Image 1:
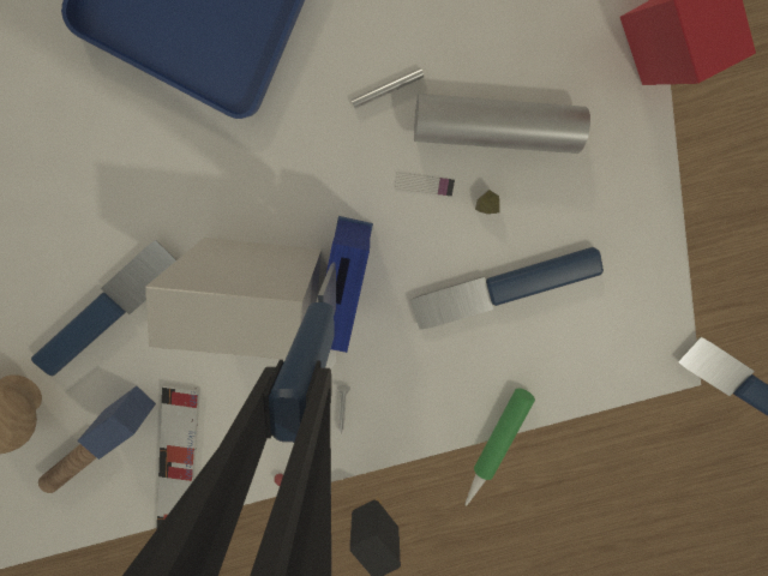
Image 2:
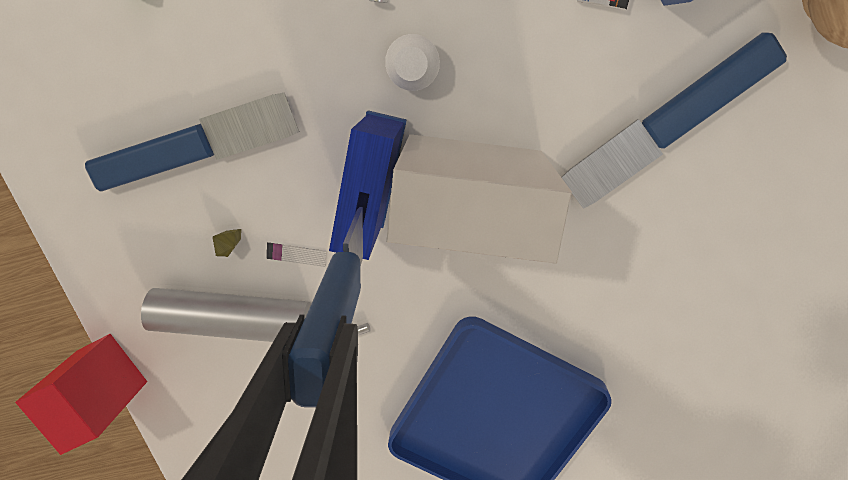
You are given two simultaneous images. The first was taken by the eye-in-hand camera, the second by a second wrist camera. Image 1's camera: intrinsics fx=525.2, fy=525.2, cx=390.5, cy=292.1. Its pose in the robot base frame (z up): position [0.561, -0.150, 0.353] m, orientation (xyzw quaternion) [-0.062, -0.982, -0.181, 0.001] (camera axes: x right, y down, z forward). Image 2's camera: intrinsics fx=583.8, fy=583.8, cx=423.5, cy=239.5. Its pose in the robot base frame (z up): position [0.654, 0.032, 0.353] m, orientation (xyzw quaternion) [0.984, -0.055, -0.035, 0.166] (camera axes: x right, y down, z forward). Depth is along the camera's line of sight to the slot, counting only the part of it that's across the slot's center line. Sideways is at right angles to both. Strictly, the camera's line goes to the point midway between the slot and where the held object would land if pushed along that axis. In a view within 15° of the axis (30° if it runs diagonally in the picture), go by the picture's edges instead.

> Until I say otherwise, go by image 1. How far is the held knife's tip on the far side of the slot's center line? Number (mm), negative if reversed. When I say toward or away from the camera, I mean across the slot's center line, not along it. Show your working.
Image 1: leading end at (334, 282), slot at (340, 281)
Image 2: leading end at (361, 229), slot at (359, 218)
Let g be the gap along the axis, d the offset away from image 1's camera, and s the offset to the right in image 1
s ≈ -3.2 mm
In image 1 it looks 1.5 mm out along the axis: 0.34 g + 0.94 d + 0.01 s = 1.5
In image 2 it looks 4.3 mm out along the axis: 0.33 g - 0.91 d + 0.24 s = 4.3
Solving: g = 9.9 mm, d = -2.0 mm
Final answer: -2.0

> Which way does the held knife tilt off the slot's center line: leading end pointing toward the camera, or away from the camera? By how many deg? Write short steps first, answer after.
If it were straight, the held knife would be seen about 20° from end-on
It's seen about 20° from end-on
Its rear end leans 20 - 20 = 0°
Final answer: 0°

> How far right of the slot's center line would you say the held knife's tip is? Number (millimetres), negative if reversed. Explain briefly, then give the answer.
Leading end at (334, 282), slot at (340, 281)
Gap along the axis ≈ 9.8 mm
Pushed straight in, it lands at (336, 277)
Its miss has a component of 5.5 px left
Scale that way ≈ 1.73 px/mm
Offset = 5.5 / 1.73 = 3.2 mm
Final answer: -3.2

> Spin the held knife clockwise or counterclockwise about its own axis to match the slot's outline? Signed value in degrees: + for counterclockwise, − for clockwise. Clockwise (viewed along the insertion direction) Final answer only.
-12
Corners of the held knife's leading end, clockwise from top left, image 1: (333, 262), (335, 262), (336, 302), (334, 302)
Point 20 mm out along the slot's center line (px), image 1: (338, 293)
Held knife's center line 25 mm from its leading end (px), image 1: (329, 298)
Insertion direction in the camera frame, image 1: [-0.02, -0.35, 0.93]
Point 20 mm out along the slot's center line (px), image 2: (352, 231)
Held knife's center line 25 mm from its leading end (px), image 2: (355, 247)
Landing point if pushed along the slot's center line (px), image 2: (364, 223)

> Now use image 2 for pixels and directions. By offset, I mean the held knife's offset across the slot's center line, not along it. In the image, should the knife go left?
Yes

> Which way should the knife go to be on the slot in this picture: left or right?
left
